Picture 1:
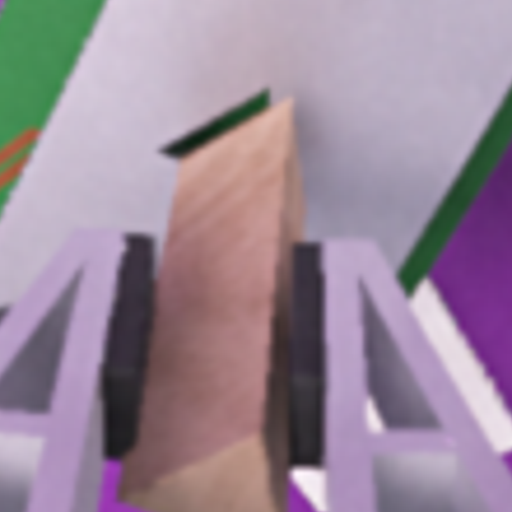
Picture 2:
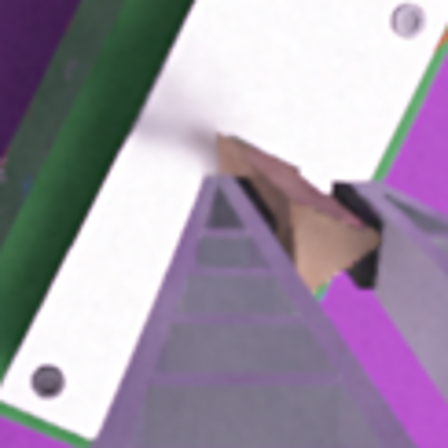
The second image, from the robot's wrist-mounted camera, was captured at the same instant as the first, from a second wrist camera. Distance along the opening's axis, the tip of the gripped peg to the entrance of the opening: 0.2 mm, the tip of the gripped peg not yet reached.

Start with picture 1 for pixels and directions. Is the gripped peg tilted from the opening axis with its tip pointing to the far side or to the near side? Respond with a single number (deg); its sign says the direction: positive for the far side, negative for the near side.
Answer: -1

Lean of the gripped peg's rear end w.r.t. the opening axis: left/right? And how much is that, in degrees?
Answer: left, 1°
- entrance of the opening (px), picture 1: (235,148)
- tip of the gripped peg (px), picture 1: (258,156)
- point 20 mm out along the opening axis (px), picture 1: (219,277)
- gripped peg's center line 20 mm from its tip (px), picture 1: (243,288)
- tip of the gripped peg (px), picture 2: (242,168)
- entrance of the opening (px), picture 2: (256,172)
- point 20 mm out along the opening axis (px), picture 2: (287,204)
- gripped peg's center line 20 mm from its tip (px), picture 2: (274,199)
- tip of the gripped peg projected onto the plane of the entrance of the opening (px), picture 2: (242,168)
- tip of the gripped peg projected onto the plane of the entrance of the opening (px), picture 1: (259,154)

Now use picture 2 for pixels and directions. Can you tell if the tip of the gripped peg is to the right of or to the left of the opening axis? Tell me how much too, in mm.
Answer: left, 2.1 mm
